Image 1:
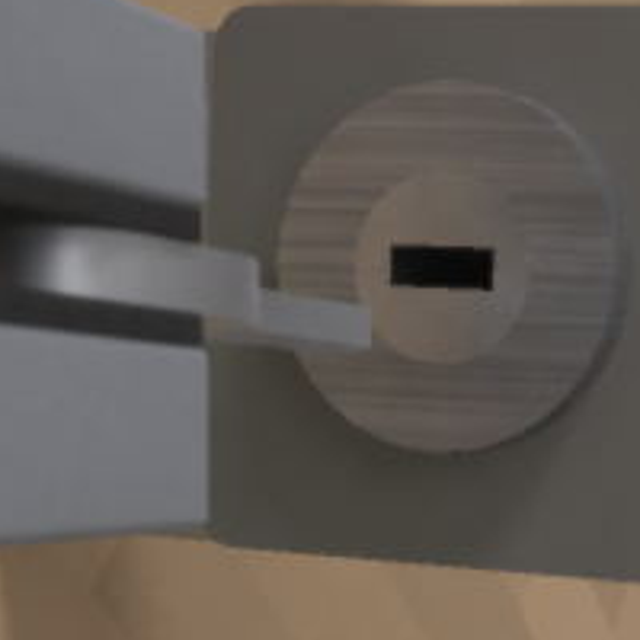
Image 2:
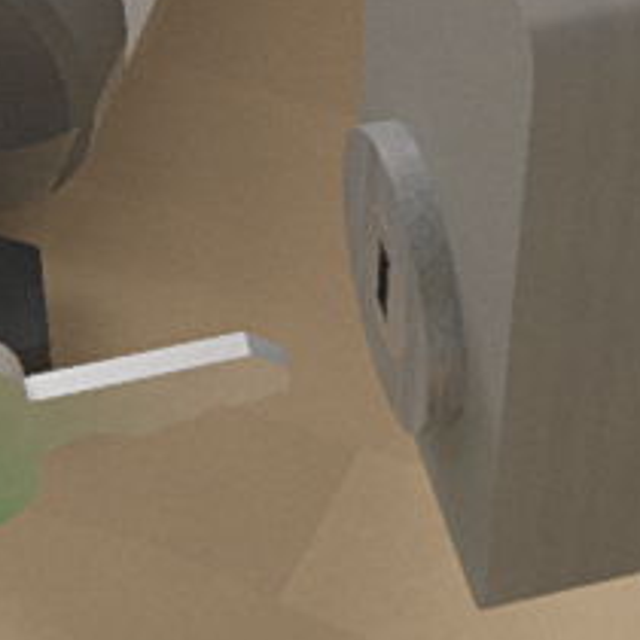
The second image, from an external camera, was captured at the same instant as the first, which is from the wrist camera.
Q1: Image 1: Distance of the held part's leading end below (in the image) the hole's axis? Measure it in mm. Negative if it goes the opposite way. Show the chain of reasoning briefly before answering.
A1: Tip at (344, 333), hole at (441, 267)
Gap along the axis ≈ 9.8 mm
Pushed straight in, it lands at (409, 337)
Its miss has a component of 73.4 px down in the image
Scale that way ≈ 14.22 px/mm
Offset = 73.4 / 14.22 = 5.2 mm
Answer: 5.2
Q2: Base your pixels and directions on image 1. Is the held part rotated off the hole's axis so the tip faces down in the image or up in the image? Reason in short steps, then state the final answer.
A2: Tip at (344, 333)
30 mm back along its center line: (51, 289)
If it were straight, that would be at (80, 315)
The difference has a component of 22.9 px up in the image
At about 18.75 px/mm, that's 22.9 / 18.75 = 1.2 mm
Its back end leans asin(1.2 / 30) = 2° that way, so its tip points down in the image
Answer: Down
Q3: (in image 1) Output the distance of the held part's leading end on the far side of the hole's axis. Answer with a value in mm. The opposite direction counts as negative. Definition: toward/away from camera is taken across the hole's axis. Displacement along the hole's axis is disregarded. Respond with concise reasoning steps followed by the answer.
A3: Image 1: tip at (344, 333), hole at (441, 267)
Image 2: tip at (285, 367), hole at (383, 280)
Let g be the gap along the axis, d the offset away from image 1's camera, and s the offset downward in image 1
s ≈ 5.2 mm
In image 1 it looks 5.8 mm out along the axis: 0.43 g + 0.9 d - 0.04 s = 5.8
In image 2 it looks 9.3 mm out along the axis: 0.98 g + 0.17 d - 0.12 s = 9.3
Solving: g = 9.8 mm, d = 2.0 mm
Answer: 2.0
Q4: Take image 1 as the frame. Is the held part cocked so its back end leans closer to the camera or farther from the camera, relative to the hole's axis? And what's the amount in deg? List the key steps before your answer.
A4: If it were straight, the held part would be seen about 28° from end-on
It's seen about 31° from end-on
Its back end leans 31 - 28 = 3° farther from the camera, so its tip points closer to the camera
Answer: Farther, 3 deg
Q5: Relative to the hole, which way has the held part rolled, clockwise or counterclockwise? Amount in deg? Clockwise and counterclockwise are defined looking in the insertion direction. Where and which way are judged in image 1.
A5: Counterclockwise, 5 deg
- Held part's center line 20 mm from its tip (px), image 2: (46, 418)
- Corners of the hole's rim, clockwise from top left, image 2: (380, 235), (390, 262), (386, 324), (377, 297)
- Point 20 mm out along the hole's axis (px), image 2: (150, 327)
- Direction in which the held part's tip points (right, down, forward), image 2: [0.97, -0.18, 0.18]
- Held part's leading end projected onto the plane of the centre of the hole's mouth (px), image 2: (399, 343)
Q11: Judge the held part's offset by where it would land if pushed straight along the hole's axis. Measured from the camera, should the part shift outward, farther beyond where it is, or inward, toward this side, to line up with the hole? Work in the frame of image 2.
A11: Outward
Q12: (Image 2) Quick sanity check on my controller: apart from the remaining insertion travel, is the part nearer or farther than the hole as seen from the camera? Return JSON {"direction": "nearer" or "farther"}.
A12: {"direction": "nearer"}
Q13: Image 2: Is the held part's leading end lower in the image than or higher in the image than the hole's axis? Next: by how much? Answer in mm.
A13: Lower, 5.4 mm
